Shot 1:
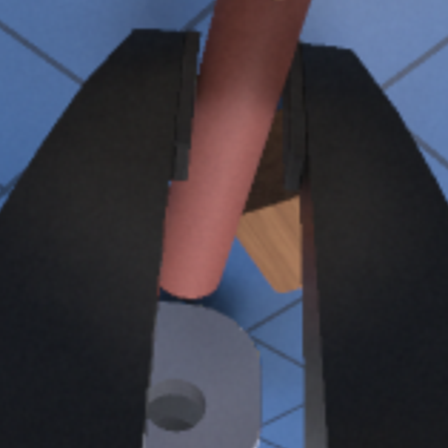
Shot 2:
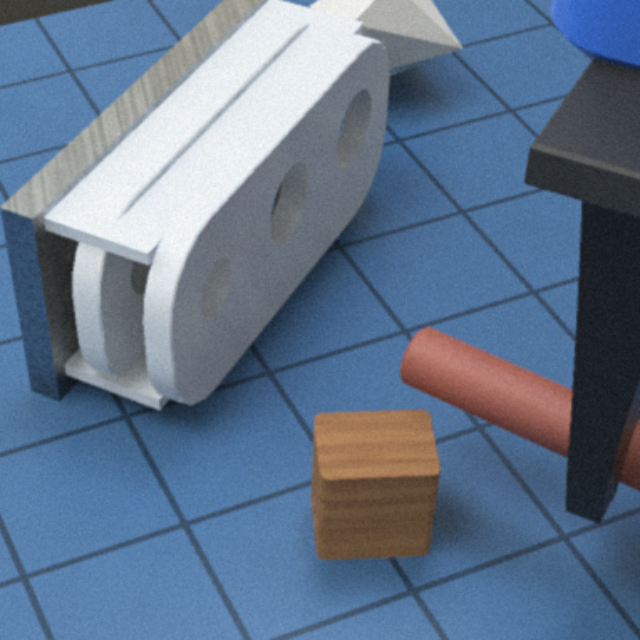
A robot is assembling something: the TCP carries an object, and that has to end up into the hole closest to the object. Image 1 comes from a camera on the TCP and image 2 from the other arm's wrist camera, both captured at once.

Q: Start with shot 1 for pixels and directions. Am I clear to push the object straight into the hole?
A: No. Tilt the object's back end 7° left, pivoting on its leading end. Then push it straight in.
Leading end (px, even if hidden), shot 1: (185,272)
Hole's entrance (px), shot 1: (175,404)
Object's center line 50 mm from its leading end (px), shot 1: (249,46)
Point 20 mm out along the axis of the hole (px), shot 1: (179,352)
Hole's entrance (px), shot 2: (216,288)
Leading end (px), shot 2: (413,354)
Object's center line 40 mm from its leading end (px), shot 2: (595,435)
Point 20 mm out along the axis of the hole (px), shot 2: (301,317)
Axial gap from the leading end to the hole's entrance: 45 mm
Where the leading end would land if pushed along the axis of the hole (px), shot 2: (217,286)
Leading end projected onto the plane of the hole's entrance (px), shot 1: (173,405)
